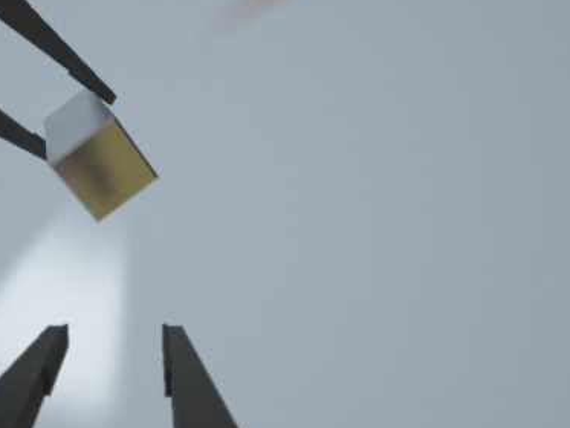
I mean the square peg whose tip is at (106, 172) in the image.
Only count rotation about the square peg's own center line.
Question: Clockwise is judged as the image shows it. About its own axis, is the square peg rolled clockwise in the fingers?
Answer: yes
